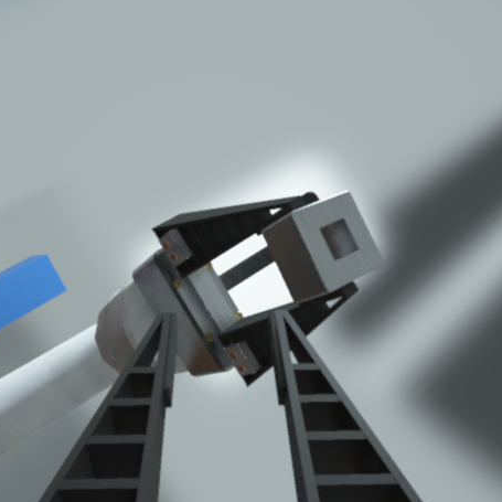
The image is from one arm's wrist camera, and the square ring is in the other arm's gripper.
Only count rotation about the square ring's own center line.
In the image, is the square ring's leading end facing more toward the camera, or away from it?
toward
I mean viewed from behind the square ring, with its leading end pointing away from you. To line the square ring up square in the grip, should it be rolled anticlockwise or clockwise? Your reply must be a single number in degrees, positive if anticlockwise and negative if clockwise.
-8
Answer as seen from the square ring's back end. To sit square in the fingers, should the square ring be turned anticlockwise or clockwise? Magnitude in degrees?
clockwise, 8°
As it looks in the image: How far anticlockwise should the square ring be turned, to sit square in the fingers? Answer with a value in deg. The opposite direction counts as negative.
8
